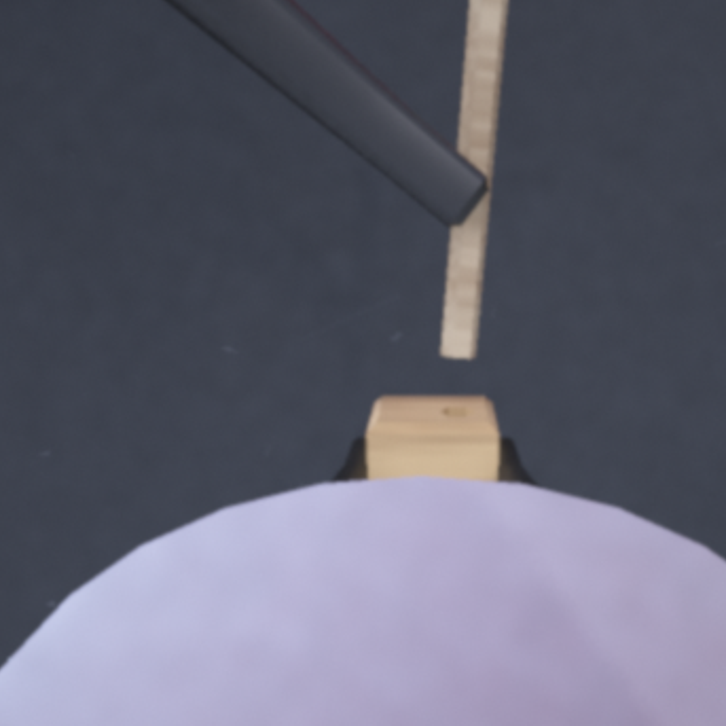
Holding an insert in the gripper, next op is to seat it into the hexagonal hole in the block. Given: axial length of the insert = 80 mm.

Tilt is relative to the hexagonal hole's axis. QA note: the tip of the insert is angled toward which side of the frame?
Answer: Left

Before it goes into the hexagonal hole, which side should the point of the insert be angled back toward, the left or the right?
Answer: It should be angled back toward the right.

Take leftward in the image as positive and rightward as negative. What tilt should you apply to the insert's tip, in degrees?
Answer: -4°

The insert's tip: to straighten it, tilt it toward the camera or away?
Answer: Away, by 10°.
